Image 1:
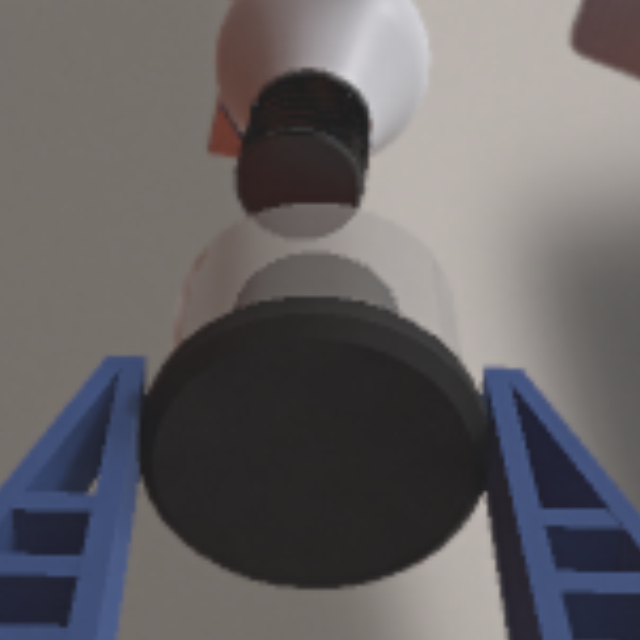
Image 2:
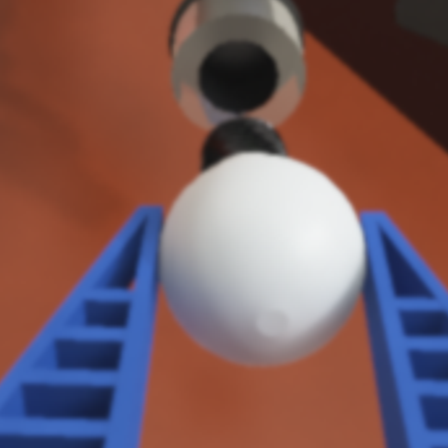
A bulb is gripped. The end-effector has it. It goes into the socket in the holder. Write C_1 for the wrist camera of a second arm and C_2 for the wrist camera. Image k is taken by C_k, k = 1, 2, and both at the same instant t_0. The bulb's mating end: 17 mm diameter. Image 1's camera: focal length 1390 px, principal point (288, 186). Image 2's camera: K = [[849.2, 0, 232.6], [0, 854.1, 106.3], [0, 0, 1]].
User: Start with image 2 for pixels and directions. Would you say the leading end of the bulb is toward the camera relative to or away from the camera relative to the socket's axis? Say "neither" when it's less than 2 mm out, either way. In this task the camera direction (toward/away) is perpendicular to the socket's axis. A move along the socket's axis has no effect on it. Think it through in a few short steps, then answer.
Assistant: Image 2: leading end at (242, 153), socket at (238, 77)
Image 1: leading end at (298, 188), socket at (316, 324)
Let g be the gap along the axis, d the offset away from image 2's camera, and s the offset to the right in image 2
s ≈ -0.1 mm
In image 2 it looks 14.7 mm out along the axis: 0.42 g + 0.91 d = 14.7
In image 1 it looks 17.0 mm out along the axis: 0.57 g + 0.23 d + 0.79 s = 17.0
Solving: g = 28.8 mm, d = 2.9 mm
=> Away
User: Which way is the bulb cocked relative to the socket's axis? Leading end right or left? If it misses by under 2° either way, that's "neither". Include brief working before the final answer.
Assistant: Leading end at (242, 153)
50 mm back along its center line: (270, 312)
If it were straight, that would be at (252, 330)
The difference has a component of 19.2 px right
At about 7.05 px/mm, that's 19.2 / 7.05 = 2.7 mm
Its rear end leans asin(2.7 / 50) = 3° that way, so its leading end points left
=> Left
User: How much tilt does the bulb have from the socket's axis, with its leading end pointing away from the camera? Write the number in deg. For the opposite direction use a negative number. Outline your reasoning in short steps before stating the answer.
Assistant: Leading end at (242, 153)
50 mm back along its center line: (270, 312)
If it were straight, that would be at (252, 330)
The difference has a component of 16.2 px toward the camera
At about 5.52 px/mm, that's 16.2 / 5.52 = 2.9 mm
Its rear end leans asin(2.9 / 50) = 3° that way, so its leading end points away from the camera
=> 3
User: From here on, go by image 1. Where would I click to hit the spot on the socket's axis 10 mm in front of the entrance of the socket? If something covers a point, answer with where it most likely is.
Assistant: (317, 274)
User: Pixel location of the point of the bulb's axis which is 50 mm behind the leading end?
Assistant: (328, 24)
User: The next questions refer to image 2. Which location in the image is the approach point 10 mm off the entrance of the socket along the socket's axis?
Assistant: (239, 97)
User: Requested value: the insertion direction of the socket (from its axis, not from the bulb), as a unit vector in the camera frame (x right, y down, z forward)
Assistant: [-0.02, -0.45, 0.89]
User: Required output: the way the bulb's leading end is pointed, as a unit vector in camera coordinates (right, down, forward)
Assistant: [-0.07, -0.40, 0.92]
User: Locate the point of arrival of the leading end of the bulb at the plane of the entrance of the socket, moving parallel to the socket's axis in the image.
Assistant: (238, 88)
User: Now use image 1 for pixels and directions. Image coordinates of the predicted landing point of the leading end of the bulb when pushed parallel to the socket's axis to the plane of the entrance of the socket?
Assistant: (292, 318)
